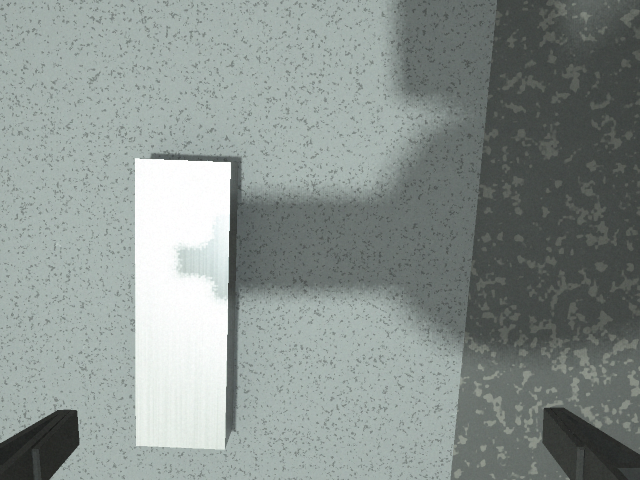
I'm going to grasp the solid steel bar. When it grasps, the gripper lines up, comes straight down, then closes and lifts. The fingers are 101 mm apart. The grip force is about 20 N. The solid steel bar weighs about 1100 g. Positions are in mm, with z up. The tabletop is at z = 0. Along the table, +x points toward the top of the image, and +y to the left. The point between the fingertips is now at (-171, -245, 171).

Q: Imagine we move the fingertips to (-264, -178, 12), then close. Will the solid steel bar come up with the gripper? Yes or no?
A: No

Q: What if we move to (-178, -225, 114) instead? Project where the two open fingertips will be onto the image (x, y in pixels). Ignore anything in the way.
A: (94, 364) and (414, 362)

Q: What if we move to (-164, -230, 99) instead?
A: (123, 309) and (422, 307)
